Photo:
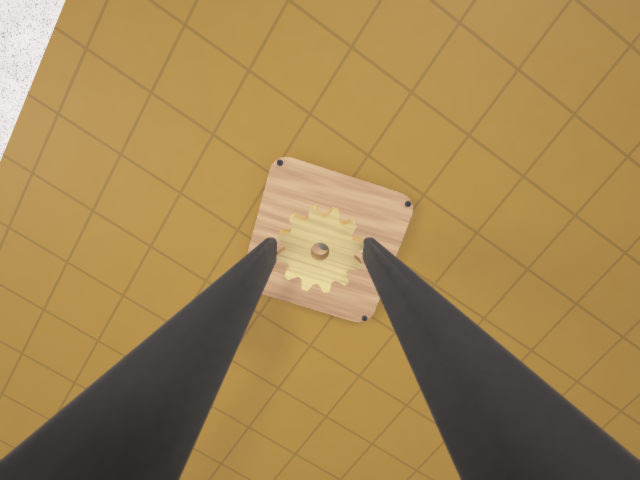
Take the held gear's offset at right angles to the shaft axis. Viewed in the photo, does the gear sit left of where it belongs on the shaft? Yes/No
Yes

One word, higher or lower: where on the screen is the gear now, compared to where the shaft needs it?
lower

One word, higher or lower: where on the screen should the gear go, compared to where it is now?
higher
